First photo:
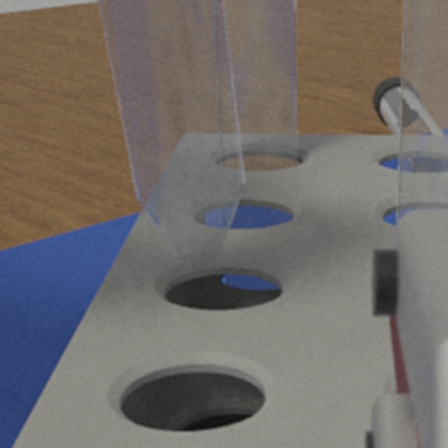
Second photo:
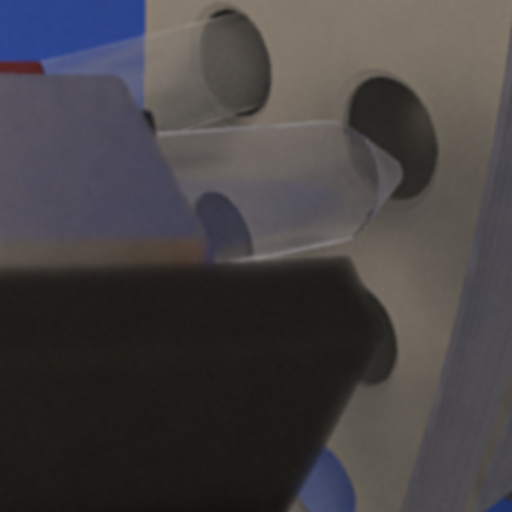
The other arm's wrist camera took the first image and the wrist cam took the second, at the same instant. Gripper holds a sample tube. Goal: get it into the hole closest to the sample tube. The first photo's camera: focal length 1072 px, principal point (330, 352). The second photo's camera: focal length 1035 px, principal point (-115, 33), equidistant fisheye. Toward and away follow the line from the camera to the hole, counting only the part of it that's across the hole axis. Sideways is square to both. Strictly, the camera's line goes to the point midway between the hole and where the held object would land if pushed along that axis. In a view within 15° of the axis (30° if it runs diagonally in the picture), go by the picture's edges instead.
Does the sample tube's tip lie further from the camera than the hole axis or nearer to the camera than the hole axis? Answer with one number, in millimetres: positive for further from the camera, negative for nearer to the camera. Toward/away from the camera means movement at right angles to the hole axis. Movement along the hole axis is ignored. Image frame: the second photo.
-0.7
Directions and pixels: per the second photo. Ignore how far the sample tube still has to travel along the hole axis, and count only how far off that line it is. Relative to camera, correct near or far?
Far
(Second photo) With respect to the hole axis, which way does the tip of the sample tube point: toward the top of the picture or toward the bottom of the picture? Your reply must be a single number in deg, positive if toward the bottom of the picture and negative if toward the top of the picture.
9
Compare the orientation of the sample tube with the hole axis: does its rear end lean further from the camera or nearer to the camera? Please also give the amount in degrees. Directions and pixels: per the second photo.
11 deg nearer
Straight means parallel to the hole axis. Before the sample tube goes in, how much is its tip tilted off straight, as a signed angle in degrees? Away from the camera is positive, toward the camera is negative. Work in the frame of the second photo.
+11°
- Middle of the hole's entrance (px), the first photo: (223, 282)
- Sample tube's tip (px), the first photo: (203, 266)
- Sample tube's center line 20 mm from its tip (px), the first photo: (188, 169)
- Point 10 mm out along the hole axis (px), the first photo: (220, 229)
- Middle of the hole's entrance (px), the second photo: (382, 141)
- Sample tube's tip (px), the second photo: (390, 173)
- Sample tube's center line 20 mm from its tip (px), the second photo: (316, 184)
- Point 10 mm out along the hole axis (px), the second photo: (342, 157)
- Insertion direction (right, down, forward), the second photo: [0.92, -0.20, 0.35]
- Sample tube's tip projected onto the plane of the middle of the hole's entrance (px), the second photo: (397, 170)
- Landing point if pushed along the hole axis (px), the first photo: (203, 274)
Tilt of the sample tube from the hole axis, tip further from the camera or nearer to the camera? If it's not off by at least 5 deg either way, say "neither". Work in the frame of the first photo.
Further
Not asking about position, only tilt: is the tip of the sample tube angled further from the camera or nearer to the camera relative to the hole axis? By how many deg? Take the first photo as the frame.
13 deg further
